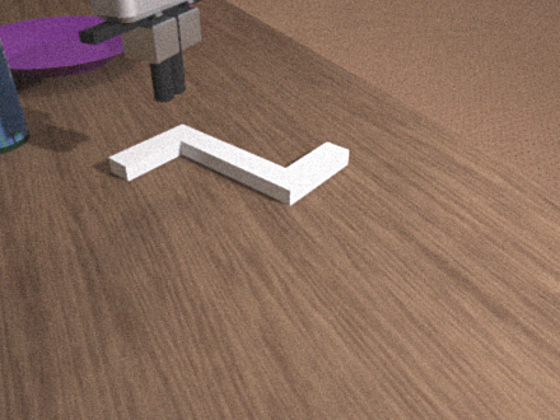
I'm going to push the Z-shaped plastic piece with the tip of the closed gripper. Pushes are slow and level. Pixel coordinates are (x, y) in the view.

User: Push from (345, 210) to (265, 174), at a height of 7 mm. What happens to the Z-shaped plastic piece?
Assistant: It slides along with almost no turn.
